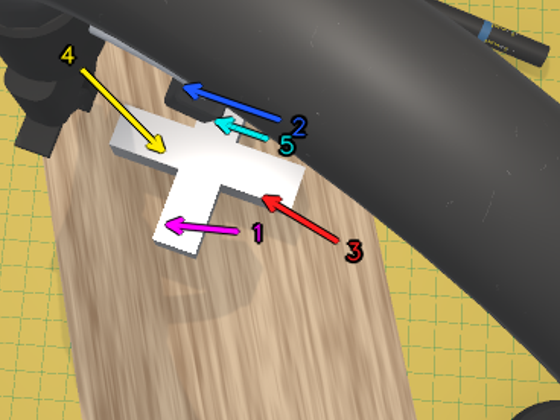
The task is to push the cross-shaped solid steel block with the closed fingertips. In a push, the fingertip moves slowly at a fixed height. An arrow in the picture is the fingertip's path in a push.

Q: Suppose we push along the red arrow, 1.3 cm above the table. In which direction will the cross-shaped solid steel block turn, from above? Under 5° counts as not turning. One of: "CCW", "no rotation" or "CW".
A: no rotation
